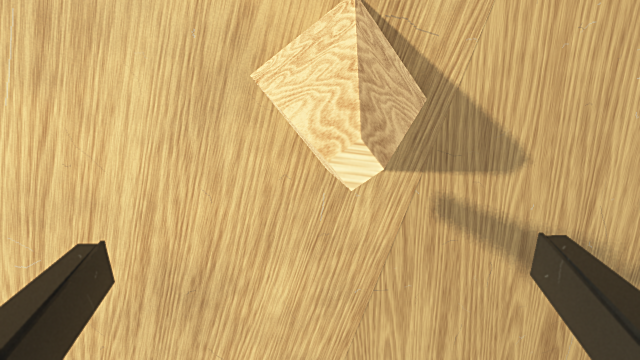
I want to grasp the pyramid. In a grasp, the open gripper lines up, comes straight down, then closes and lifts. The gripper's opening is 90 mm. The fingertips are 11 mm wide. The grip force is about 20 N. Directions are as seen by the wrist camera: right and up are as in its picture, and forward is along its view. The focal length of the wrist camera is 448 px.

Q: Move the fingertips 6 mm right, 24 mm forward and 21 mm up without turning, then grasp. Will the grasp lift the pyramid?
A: Yes

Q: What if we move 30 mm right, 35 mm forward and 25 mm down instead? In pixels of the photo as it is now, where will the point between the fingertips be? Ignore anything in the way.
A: (425, 324)

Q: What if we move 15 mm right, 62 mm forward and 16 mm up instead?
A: (364, 182)

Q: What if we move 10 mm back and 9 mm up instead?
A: (323, 218)

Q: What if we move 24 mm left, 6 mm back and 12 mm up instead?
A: (198, 204)
